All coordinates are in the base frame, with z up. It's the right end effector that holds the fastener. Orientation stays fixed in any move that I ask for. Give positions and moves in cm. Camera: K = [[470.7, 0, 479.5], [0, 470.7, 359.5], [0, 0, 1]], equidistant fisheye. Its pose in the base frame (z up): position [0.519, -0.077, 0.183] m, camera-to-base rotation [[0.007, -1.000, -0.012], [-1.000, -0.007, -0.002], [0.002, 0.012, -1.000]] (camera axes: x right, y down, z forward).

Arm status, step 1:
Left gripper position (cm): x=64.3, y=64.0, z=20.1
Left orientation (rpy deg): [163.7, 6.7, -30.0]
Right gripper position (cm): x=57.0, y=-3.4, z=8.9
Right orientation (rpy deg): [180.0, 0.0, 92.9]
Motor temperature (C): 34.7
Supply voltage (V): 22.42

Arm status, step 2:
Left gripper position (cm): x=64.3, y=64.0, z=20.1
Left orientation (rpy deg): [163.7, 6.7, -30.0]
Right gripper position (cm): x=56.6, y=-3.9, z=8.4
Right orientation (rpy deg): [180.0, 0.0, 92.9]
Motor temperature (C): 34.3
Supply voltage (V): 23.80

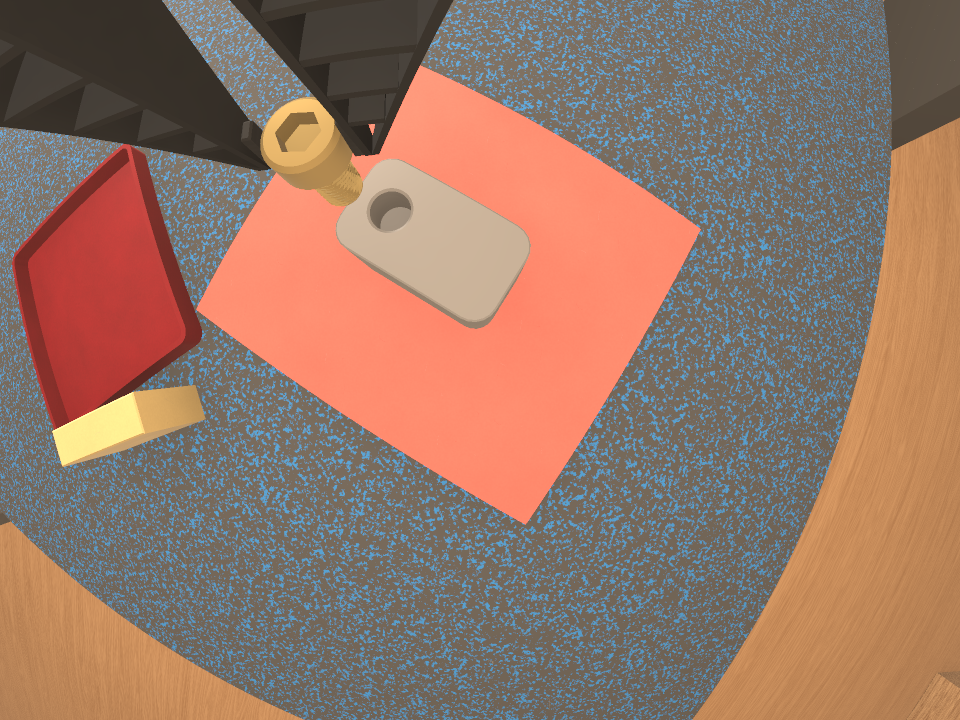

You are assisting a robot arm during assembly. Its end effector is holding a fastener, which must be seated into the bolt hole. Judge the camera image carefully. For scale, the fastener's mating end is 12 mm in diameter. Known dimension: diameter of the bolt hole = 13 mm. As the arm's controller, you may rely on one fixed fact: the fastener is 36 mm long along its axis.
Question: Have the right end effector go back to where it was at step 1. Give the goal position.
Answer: x=57.0, y=-3.4, z=8.9

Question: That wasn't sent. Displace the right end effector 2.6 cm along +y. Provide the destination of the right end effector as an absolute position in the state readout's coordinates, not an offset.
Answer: x=56.6, y=-1.3, z=8.4
